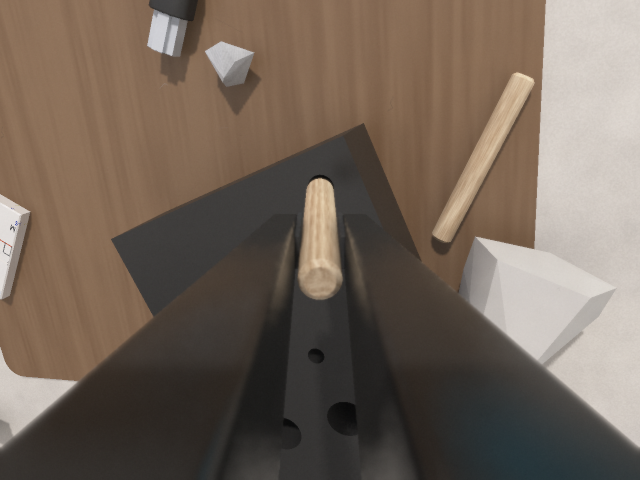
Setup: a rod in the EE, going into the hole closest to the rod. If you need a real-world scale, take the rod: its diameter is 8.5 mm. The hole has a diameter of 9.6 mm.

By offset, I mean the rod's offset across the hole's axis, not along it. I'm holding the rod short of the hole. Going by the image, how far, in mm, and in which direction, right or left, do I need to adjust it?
3.7 mm, left
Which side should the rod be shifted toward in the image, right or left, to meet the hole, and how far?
Left, 3.7 mm
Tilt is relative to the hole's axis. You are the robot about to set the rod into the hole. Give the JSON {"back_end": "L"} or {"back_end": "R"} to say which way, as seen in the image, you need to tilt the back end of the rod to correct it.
{"back_end": "L"}
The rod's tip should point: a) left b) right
b
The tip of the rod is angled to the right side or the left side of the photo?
It is angled to the left side.
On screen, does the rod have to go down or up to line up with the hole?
Down
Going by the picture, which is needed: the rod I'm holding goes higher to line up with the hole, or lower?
lower
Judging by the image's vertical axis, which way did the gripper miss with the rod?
Up
